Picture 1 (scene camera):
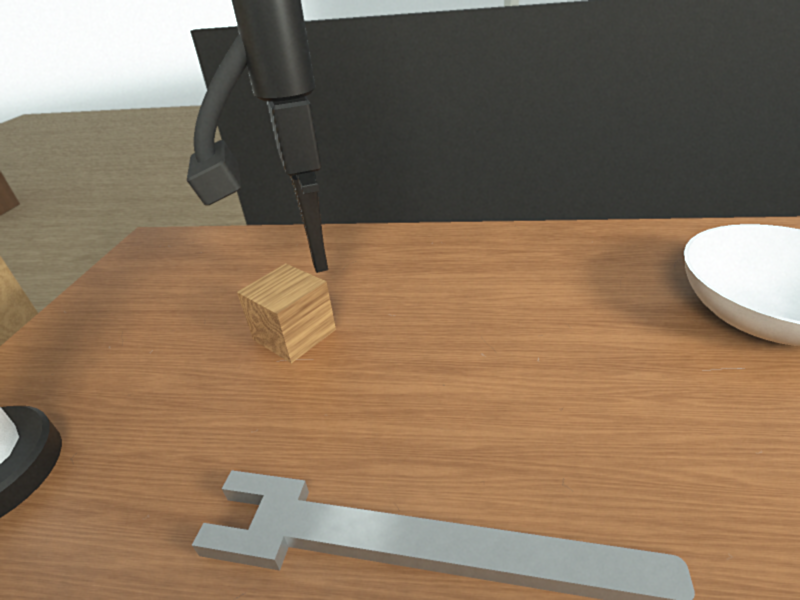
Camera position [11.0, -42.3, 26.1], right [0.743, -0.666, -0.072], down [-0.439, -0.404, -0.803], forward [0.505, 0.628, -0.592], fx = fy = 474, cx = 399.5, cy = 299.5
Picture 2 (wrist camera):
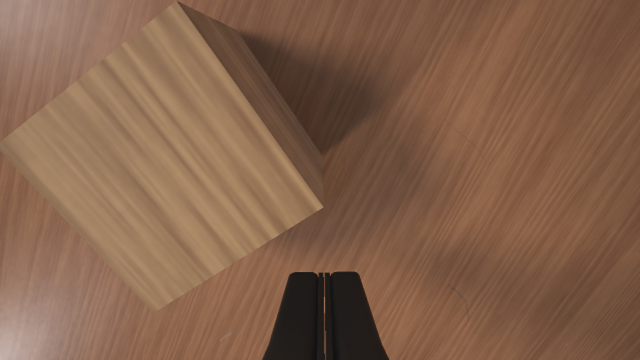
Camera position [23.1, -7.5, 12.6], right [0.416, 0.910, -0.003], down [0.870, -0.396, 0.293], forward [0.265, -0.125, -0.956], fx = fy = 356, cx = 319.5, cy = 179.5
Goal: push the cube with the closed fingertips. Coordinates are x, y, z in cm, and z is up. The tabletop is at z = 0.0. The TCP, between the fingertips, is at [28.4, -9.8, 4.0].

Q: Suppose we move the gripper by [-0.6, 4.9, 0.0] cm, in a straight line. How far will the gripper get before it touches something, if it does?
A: All the way

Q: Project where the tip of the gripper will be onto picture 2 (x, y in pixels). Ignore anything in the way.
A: [487, 202]

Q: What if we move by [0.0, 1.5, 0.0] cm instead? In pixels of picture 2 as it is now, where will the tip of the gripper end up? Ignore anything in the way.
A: [373, 270]

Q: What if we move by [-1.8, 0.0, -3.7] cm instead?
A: [303, 192]

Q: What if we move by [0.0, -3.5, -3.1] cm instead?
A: [239, 274]
